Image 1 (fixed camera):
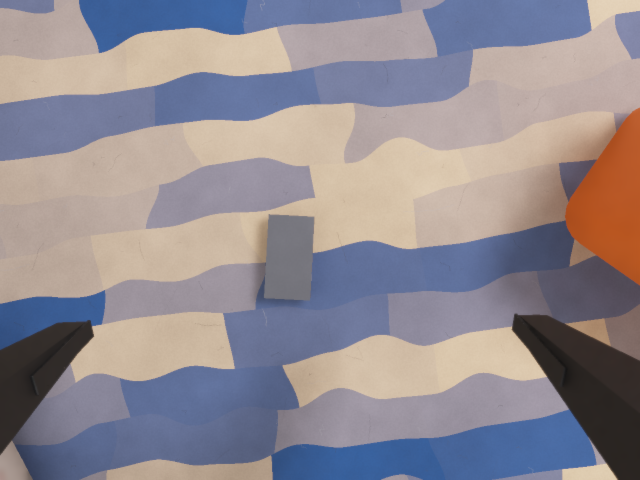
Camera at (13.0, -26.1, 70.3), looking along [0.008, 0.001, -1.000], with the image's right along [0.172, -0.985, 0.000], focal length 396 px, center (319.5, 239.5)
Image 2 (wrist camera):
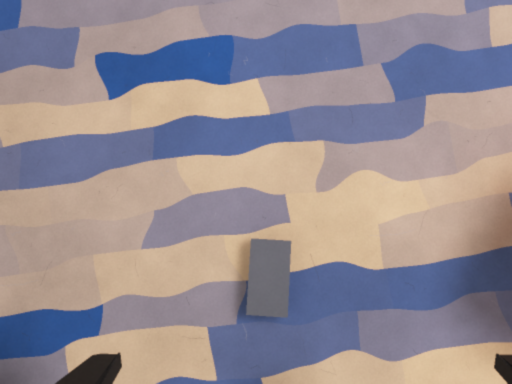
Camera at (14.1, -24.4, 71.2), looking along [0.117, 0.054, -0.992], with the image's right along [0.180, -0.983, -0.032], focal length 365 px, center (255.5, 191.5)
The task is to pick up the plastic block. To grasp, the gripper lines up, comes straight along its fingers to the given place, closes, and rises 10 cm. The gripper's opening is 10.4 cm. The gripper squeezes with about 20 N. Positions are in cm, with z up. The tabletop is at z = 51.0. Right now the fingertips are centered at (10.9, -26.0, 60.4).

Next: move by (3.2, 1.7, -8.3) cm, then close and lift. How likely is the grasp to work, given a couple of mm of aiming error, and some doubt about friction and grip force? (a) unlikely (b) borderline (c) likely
b

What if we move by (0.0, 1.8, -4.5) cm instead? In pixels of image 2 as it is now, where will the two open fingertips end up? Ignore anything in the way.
(123, 314) and (380, 314)

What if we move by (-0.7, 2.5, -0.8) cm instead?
(48, 360) and (391, 361)

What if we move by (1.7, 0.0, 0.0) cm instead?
(134, 297) and (500, 296)
